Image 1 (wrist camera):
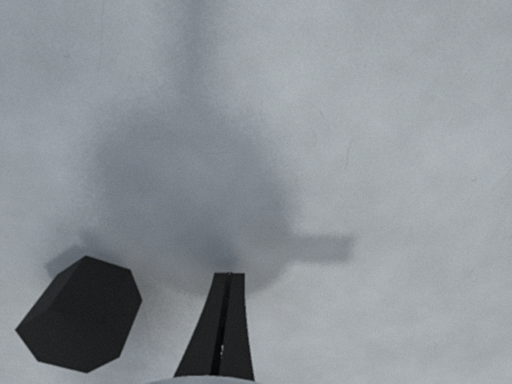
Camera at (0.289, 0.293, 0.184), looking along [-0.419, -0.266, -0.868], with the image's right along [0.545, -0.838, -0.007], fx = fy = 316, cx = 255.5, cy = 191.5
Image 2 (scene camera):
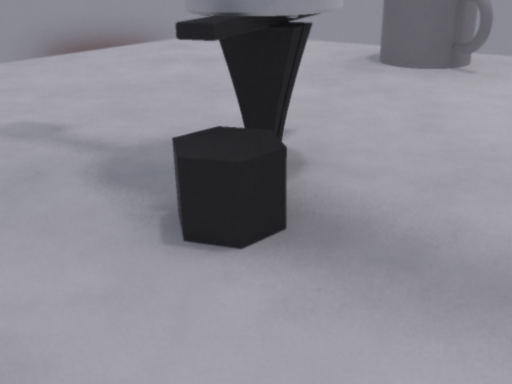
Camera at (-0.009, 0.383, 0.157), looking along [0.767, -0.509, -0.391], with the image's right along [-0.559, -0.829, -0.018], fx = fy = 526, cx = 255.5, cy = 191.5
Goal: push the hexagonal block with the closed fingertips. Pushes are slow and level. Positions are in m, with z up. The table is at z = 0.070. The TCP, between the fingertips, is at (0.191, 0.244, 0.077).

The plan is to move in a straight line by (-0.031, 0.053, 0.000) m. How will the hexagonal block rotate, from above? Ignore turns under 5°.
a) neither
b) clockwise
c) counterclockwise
c

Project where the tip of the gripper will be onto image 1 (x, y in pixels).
(97, 275)

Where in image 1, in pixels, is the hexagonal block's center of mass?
(86, 313)

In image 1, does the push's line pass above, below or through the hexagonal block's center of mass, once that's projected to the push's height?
Above it

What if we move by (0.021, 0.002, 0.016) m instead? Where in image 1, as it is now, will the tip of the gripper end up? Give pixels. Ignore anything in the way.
(249, 275)
